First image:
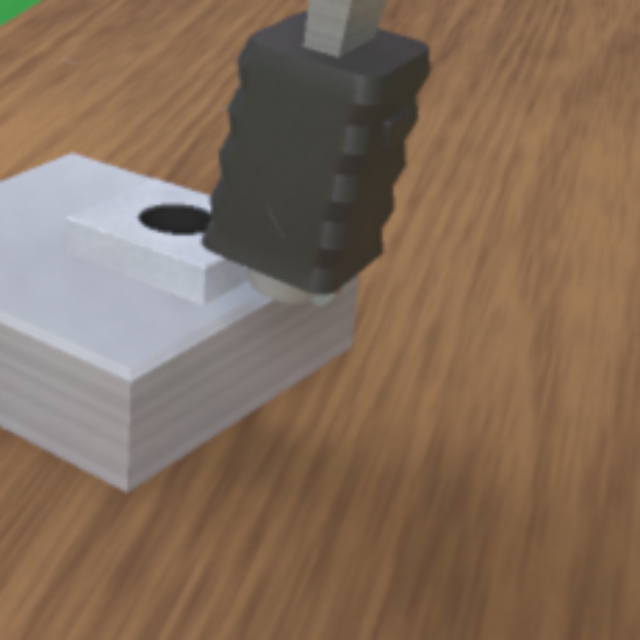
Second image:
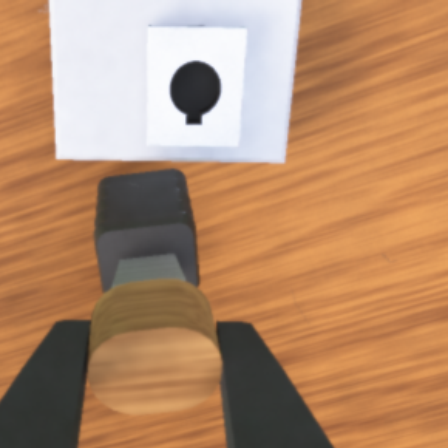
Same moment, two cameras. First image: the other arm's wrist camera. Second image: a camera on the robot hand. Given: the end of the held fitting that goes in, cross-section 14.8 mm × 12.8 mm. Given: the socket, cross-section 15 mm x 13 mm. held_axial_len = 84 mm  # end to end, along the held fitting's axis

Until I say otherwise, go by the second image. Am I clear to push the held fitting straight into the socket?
No. Tilt the held fitting's back end 2° left and 7° toward the top of the picture, pivoting on its tip. Twist it 7° clockwise, as seen from its back end. Move the held fitting 13.6 mm right and 29.4 mm toward the top of the picture. Then guide it straight in.
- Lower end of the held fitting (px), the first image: x=283, y=285
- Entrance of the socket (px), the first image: x=177, y=219
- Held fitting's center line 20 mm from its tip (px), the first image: x=309, y=170
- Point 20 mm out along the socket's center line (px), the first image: x=182, y=113
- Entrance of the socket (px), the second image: x=195, y=89
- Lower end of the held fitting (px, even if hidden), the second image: x=144, y=200
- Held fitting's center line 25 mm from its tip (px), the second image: x=146, y=238
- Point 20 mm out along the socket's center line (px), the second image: x=199, y=98
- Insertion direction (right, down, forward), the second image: [0.01, -0.47, 0.88]
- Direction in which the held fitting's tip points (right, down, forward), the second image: [-0.03, -0.58, 0.81]
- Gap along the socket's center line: 1.9 mm
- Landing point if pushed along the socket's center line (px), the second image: x=144, y=199
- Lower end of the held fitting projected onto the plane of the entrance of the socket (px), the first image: x=282, y=296
